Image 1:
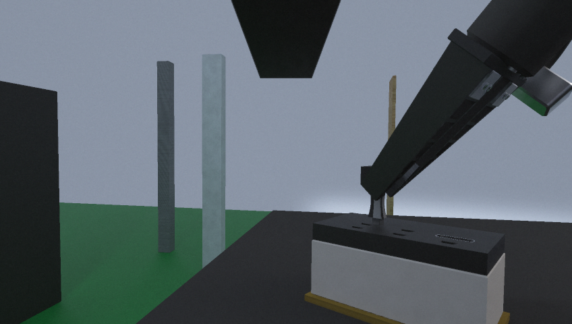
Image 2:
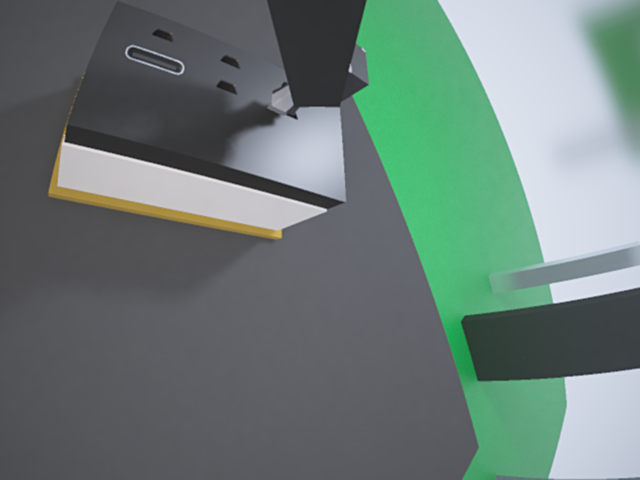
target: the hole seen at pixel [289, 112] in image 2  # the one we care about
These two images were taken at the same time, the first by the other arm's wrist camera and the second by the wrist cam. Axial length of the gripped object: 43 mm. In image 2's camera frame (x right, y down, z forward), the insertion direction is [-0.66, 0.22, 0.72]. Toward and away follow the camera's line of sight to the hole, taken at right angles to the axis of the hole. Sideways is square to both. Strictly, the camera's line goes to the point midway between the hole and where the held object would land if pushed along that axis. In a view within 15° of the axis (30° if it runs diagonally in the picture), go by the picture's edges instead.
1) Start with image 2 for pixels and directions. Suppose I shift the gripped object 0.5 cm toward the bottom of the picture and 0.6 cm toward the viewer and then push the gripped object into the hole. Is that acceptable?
No. That move goes the wrong way. Twist the gripped object 3° anticlockwise, as seen from its tail end. Move the gripped object 0.5 cm toward the bottom of the picture and 0.6 cm away from the viewer. Then slide it straight in.

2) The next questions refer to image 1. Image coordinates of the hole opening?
(366, 224)

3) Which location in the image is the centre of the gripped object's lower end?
(377, 224)

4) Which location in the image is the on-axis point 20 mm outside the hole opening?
(366, 197)

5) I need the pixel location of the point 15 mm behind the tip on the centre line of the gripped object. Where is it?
(377, 204)

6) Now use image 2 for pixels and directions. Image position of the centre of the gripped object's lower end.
(276, 108)

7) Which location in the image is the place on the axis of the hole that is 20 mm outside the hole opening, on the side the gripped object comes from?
(319, 90)

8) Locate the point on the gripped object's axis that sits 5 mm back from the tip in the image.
(283, 102)

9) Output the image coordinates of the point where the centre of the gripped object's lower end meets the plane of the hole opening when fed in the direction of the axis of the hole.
(274, 109)

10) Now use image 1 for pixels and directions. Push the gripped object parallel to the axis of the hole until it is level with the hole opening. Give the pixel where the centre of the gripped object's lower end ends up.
(377, 225)

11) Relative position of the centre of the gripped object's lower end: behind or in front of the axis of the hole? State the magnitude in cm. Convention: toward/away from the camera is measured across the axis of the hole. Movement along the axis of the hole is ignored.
in front, 0.2 cm

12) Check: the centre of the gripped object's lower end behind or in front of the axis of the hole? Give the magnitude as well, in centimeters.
in front, 0.2 cm
